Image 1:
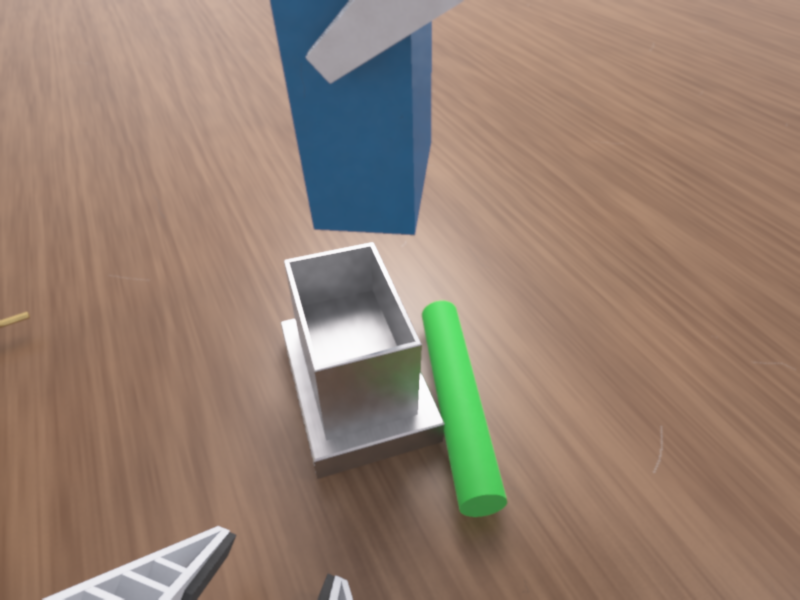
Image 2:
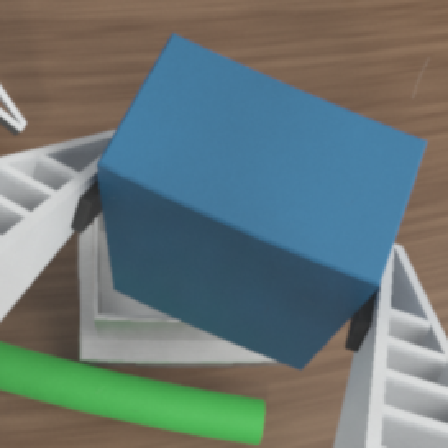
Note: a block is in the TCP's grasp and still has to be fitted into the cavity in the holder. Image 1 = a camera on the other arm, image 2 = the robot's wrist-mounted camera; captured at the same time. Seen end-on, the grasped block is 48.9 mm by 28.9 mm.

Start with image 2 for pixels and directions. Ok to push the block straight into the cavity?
No. Tilt the block's upper end 3° down in the image, pivoting on its tip. Twist it 26° counterclockwise, as seen from its upper end. Shift the block 10 mm left and 13 mm up in the image. Then slide it straight in.
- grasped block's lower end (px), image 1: [377, 183]
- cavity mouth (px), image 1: [347, 298]
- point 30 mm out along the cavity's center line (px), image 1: [341, 228]
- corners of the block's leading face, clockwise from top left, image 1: [348, 142], [429, 145], [413, 235], [315, 229]
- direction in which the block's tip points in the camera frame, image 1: [0.04, 0.69, 0.72]
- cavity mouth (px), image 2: [186, 264]
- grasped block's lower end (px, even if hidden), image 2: [227, 283]
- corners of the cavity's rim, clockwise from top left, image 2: [97, 210], [268, 215], [278, 315], [98, 314]
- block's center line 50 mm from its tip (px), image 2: [247, 219]
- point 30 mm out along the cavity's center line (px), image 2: [192, 238]
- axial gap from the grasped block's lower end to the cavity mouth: 39 mm
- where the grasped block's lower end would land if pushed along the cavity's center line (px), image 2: [214, 310]
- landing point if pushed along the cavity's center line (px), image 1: [380, 276]
